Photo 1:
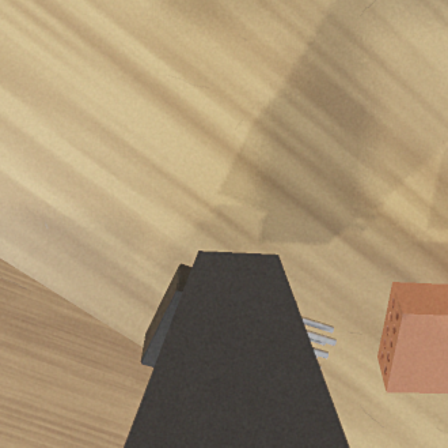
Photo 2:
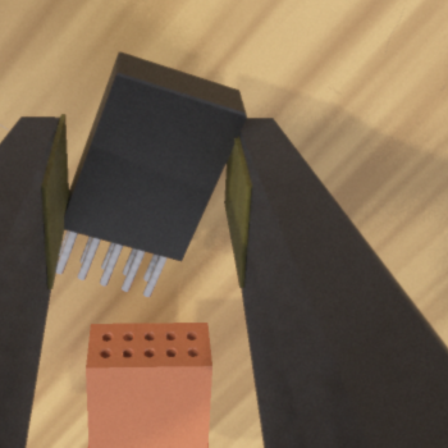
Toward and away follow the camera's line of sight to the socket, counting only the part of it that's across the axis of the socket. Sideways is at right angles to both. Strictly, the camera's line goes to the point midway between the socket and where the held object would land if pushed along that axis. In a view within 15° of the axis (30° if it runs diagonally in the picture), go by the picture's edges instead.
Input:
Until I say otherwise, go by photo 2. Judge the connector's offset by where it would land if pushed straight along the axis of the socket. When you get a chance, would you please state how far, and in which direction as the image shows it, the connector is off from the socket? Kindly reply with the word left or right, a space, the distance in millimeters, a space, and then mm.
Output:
left 7.1 mm
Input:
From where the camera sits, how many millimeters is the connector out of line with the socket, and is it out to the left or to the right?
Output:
7.1 mm, to the left
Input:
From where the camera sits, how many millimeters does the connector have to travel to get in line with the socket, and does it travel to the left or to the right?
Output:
7.1 mm, to the right
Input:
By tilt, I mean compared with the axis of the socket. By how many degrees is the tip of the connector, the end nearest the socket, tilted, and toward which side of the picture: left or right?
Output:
19° to the left
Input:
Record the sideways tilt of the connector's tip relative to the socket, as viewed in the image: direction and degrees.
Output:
Left, 19°
